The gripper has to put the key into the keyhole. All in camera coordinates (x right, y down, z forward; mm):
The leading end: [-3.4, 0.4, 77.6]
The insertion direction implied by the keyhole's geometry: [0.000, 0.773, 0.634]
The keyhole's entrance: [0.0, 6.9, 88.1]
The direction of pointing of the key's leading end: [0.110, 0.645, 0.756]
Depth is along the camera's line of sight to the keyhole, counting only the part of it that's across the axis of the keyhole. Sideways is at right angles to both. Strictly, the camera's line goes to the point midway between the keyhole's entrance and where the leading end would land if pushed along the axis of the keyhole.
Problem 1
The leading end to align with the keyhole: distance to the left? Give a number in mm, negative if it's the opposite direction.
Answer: -3.5
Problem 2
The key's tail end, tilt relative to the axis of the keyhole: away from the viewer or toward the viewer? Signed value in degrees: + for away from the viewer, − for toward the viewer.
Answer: -10
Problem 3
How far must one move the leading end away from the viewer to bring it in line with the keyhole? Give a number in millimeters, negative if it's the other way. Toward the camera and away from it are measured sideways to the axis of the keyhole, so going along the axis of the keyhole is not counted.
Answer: 3.9
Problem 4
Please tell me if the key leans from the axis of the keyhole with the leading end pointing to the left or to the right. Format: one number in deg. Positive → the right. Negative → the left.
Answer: 7
